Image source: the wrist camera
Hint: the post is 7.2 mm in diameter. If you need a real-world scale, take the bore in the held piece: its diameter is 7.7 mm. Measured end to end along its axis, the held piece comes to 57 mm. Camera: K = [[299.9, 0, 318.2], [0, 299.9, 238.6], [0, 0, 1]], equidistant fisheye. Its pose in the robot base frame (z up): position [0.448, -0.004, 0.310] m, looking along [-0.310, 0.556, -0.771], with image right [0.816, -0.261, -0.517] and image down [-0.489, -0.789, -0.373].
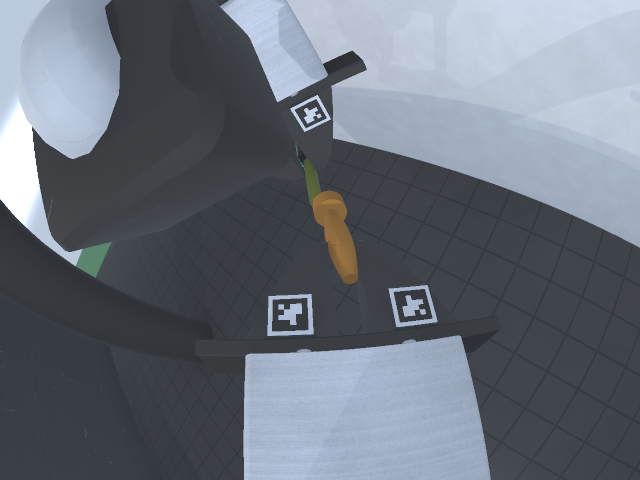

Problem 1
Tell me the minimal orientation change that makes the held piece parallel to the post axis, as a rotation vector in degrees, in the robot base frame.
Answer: [11, -2, -7]

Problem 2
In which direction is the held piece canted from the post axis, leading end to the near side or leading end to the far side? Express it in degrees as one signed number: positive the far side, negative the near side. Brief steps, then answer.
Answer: If it were straight, the held piece would be seen about 44° from end-on
It's seen about 32° from end-on
Its back end leans 44 - 32 = 12° to the near side, so its leading end points to the far side
Answer: 12

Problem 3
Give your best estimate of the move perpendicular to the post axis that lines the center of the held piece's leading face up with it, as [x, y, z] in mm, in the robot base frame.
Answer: [-5.3, 0.8, 2.8]

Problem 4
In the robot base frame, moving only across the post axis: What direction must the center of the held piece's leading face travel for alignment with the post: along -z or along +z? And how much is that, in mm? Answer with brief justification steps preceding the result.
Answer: Move right ≈ -6.0 mm, along [0.90, -0.13, -0.41]
Move to the far side ≈ -0.4 mm, along [-0.42, -0.09, -0.90]
z: -6.0 × -0.41 + -0.4 × -0.9 = 2.8 mm
Answer: 2.8 mm +z

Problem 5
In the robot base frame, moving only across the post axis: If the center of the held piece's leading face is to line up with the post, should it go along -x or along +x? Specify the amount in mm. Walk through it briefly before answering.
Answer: Move right ≈ -6.0 mm, along [0.90, -0.13, -0.41]
Move to the far side ≈ -0.4 mm, along [-0.42, -0.09, -0.90]
x: -6.0 × 0.9 + -0.4 × -0.42 = -5.2 mm
Answer: 5.2 mm -x

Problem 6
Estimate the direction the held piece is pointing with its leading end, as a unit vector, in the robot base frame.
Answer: [-0.06, 0.95, -0.32]

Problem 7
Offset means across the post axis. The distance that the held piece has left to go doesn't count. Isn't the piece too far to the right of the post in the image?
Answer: Yes

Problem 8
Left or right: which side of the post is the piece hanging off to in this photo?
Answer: right

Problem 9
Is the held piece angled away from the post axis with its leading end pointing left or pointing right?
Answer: Left

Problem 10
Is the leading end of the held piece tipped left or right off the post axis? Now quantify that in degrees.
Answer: 2 degrees left
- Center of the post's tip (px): (316, 203)
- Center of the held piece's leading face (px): (327, 204)
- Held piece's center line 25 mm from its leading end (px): (336, 231)
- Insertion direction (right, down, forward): [-0.12, -0.76, 0.63]
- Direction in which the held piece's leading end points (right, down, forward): [-0.13, -0.60, 0.79]
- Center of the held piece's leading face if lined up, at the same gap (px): (316, 205)
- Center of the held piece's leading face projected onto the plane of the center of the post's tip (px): (327, 201)
